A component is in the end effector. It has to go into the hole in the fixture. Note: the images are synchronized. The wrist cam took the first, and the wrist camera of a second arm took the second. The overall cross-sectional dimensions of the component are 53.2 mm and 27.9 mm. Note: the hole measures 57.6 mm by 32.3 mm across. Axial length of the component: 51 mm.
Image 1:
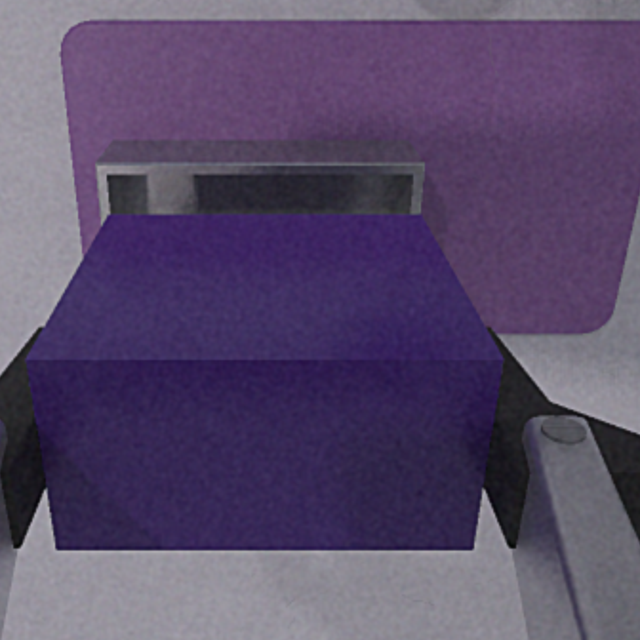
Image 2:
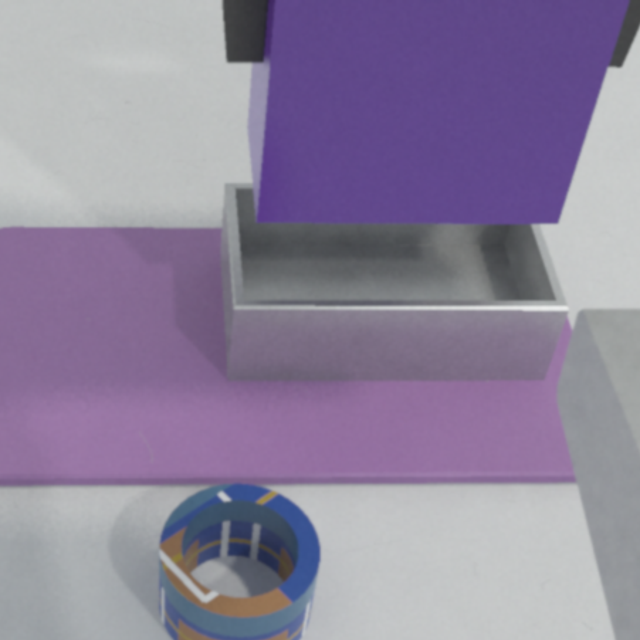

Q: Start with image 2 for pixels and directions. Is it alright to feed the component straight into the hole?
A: Yes. It's lined up and straight, so push it straight in.
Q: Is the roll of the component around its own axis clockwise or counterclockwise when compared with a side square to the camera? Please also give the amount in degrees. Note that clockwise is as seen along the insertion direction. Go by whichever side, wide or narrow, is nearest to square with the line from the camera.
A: 14° counterclockwise
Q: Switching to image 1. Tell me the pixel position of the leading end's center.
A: (264, 288)
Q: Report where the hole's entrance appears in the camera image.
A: (260, 254)
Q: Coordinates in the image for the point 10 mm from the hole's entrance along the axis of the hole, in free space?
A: (260, 274)
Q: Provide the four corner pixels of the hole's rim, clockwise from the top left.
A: (106, 174), (413, 174), (400, 328), (120, 328)
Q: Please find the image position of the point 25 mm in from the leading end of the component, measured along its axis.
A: (264, 356)
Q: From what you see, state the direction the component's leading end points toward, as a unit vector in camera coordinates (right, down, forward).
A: [0.00, -0.44, 0.90]
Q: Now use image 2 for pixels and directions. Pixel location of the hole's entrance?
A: (389, 242)
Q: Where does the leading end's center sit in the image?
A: (396, 174)
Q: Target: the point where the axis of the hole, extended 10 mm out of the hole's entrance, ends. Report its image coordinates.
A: (397, 201)
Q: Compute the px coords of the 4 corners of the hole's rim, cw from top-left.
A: (235, 188), (519, 190), (556, 300), (244, 299)
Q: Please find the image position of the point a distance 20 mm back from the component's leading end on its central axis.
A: (414, 80)
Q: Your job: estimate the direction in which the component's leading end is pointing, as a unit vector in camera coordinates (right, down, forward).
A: [-0.04, 0.68, 0.73]
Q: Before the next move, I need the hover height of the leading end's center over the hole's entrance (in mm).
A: 15.8
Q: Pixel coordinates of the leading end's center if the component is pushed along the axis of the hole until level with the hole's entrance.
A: (384, 241)
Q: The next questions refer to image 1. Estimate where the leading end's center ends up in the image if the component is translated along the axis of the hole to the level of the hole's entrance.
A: (264, 256)
